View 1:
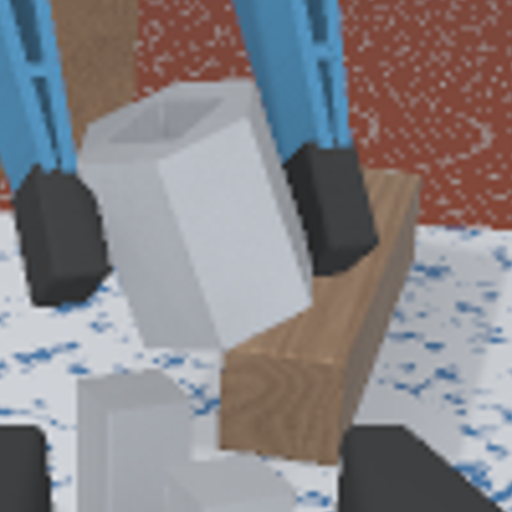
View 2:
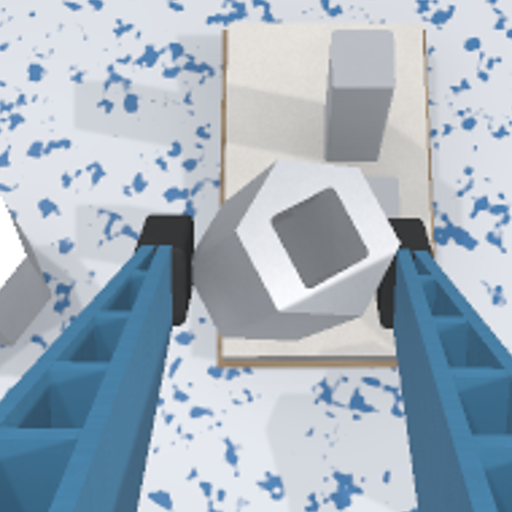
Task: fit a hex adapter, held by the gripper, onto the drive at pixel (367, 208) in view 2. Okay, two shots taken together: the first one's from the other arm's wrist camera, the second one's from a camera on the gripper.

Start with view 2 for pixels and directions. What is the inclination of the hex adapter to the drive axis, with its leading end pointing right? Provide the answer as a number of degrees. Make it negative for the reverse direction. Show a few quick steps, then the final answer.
Leading end at [258, 272]
30 mm back along its center line: [319, 237]
If it were straight, that would be at [254, 228]
The difference has a component of 65.3 px right
At about 6.2 px/mm, that's 65.3 / 6.2 = 10.5 mm
Its tail end leans asin(10.5 / 30) = 20° that way, so its leading end points left
Final answer: -20

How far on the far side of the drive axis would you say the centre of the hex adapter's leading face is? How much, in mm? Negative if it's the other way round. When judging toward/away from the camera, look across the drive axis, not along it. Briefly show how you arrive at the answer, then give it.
View 2: leading end at [258, 272], drive at [367, 208]
View 1: leading end at [230, 305], drive at [134, 389]
Let g be the gap along the axis, d the offset away from view 2's camera, and s the offset to the right in view 2
s ≈ -19.3 mm
In view 2 it looks -16.1 mm out along the axis: 0.29 g + 0.95 d + 0.14 s = -16.1
In view 1 it looks 12.5 mm out along the axis: 0.93 g - 0.36 d - 0.11 s = 12.5
Solving: g = 5.1 mm, d = -15.7 mm
Final answer: -15.7

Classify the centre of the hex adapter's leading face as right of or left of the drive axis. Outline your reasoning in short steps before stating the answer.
Leading end at [258, 272], drive at [367, 208]
Gap along the axis ≈ 5.1 mm
Pushed straight on, it lands at [259, 278]
Its miss has a component of 100.9 px left
Scale that way ≈ 5.23 px/mm
Offset = 100.9 / 5.23 = 19.3 mm
Final answer: Left

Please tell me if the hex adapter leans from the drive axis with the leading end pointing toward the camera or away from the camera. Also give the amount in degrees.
0°

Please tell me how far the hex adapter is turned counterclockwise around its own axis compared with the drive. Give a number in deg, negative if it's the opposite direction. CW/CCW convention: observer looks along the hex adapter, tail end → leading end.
31

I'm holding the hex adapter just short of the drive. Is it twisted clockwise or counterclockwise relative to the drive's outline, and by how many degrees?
Counterclockwise, 31 degrees.
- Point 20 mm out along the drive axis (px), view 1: [136, 250]
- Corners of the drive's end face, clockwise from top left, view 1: [74, 379], [159, 367], [195, 399], [108, 412]
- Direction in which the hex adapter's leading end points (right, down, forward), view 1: [0.31, 0.85, 0.43]
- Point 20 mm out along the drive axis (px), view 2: [374, 175]
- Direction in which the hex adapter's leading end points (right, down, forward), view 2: [-0.36, 0.27, 0.89]
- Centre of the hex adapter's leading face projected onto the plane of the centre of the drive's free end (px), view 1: [229, 337]
